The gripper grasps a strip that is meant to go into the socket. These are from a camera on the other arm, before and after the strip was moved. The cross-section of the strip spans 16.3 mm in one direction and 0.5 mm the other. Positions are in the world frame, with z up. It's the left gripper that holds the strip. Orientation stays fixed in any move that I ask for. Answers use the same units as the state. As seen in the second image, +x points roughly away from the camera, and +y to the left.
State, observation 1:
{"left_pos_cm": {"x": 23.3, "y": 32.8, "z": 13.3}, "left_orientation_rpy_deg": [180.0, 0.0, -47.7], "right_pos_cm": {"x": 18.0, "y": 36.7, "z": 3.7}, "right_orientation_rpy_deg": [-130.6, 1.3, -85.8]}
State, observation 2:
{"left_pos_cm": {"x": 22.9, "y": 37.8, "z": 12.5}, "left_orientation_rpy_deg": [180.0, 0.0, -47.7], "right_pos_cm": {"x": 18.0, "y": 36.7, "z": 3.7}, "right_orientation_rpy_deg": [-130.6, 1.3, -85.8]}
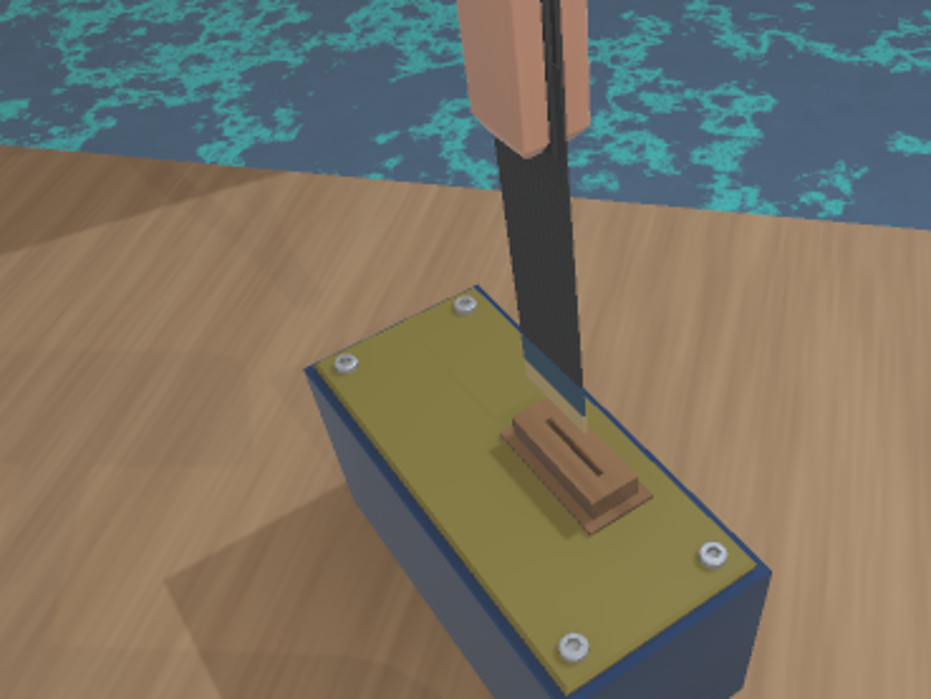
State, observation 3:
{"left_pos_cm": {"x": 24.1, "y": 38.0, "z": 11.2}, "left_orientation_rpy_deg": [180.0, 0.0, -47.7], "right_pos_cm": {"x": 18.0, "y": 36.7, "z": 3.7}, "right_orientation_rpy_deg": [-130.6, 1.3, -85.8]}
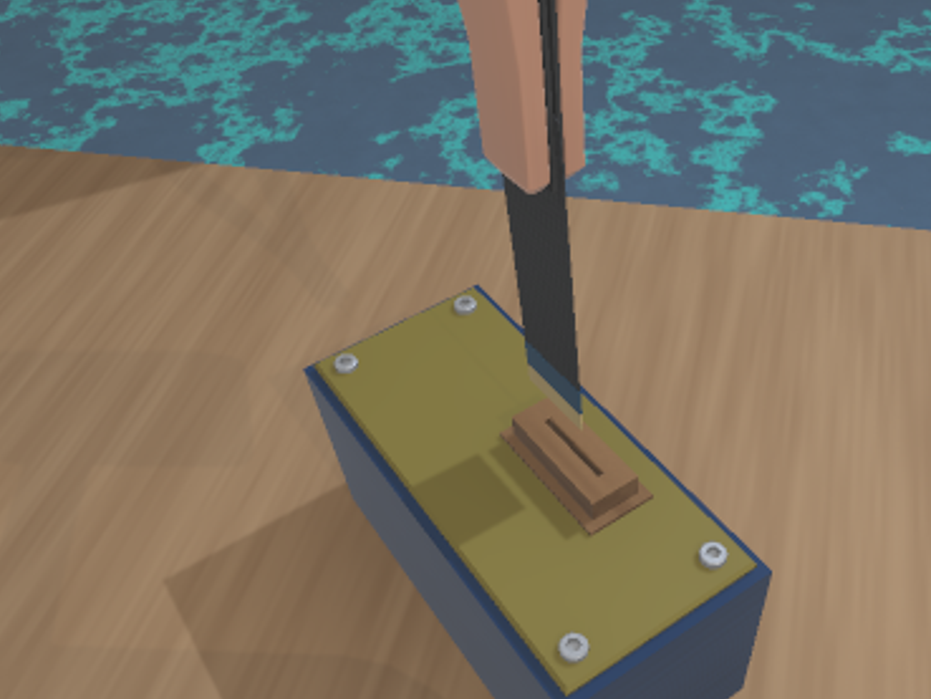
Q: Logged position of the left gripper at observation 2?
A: {"x": 22.9, "y": 37.8, "z": 12.5}

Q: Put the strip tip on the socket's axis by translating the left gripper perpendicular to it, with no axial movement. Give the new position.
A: {"x": 23.7, "y": 37.7, "z": 11.2}

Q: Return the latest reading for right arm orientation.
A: [-130.6, 1.3, -85.8]
